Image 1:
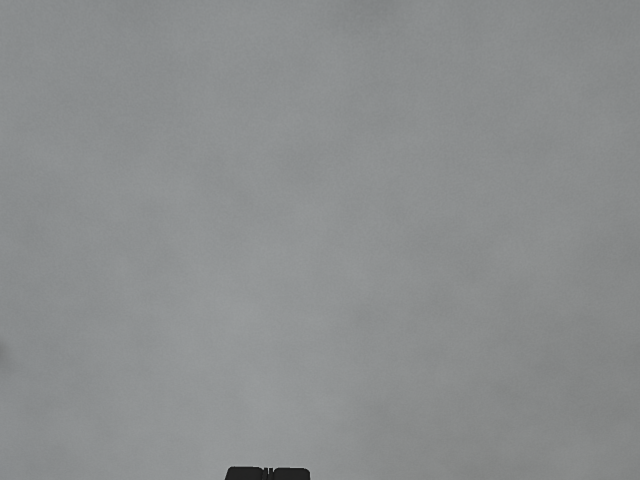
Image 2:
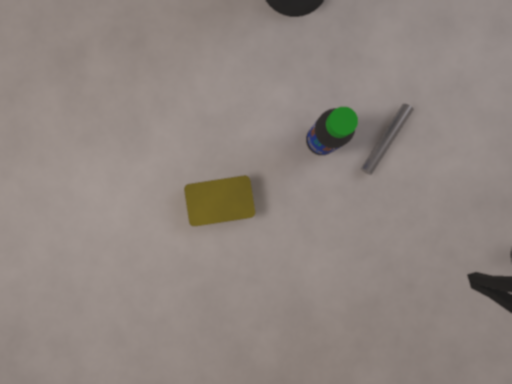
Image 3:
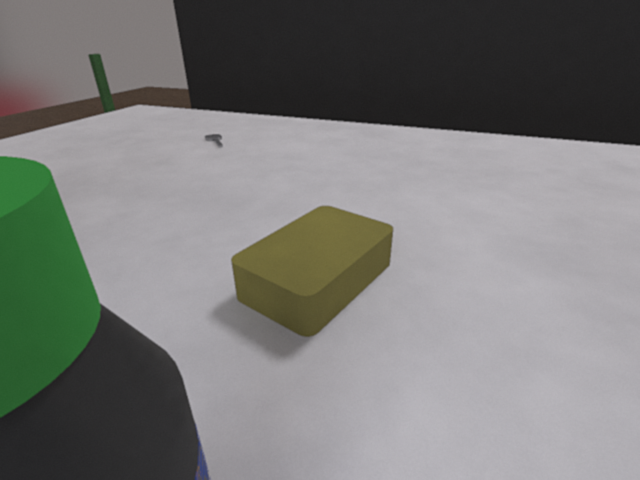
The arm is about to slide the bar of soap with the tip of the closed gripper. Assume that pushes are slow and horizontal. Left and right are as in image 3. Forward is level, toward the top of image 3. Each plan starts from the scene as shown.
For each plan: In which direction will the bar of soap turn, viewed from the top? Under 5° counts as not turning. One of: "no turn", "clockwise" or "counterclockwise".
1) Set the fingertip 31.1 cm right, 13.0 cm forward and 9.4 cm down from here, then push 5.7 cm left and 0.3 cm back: counterclockwise
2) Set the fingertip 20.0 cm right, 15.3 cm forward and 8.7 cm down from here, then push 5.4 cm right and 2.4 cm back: clockwise
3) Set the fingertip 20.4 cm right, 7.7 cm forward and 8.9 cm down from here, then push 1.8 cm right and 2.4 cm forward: no turn
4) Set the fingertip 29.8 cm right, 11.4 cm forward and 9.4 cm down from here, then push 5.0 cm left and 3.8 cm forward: counterclockwise
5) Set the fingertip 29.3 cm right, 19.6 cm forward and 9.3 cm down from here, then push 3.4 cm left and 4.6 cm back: no turn
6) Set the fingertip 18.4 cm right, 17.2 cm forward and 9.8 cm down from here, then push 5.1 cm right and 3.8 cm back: no turn
